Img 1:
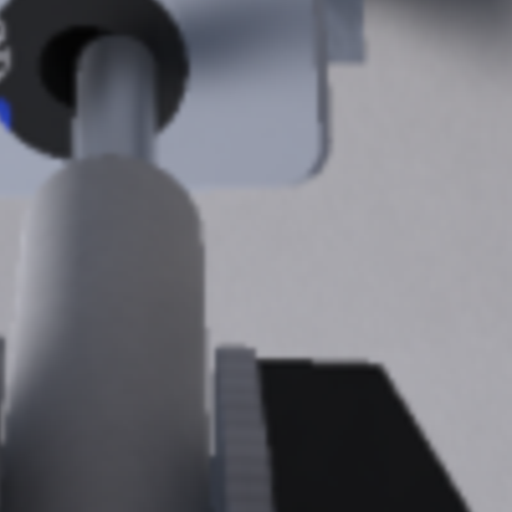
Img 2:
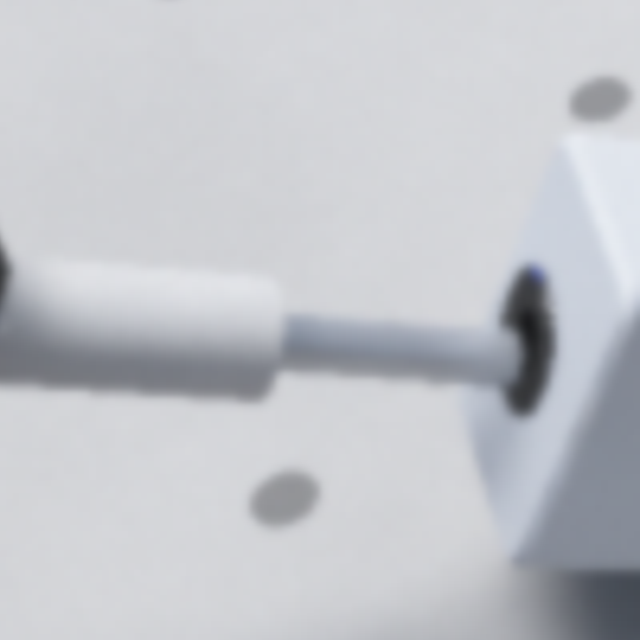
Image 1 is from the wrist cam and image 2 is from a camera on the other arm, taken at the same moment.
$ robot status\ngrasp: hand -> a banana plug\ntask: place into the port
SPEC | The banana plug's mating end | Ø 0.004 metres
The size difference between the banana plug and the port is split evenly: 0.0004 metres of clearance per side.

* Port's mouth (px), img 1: [84, 67]
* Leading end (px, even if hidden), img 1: [117, 65]
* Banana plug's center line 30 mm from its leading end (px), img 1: [108, 377]
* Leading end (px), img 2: [517, 359]
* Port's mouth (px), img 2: [526, 341]
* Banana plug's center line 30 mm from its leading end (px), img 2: [81, 326]
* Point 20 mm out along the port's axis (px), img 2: [243, 320]
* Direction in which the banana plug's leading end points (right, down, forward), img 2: [0.86, 0.07, 0.50]
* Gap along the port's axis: 0.2 mm
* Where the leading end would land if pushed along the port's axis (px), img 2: [519, 360]
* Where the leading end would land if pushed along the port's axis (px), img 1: [117, 64]

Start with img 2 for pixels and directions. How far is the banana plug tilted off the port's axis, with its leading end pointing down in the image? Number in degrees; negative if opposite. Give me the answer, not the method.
0

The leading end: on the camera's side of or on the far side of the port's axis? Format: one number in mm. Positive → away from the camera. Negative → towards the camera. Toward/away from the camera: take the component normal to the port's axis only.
1.1

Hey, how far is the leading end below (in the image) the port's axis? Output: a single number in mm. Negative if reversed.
1.3

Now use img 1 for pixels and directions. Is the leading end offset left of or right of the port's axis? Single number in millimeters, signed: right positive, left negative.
1.7

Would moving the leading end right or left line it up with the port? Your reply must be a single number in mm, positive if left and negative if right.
1.7
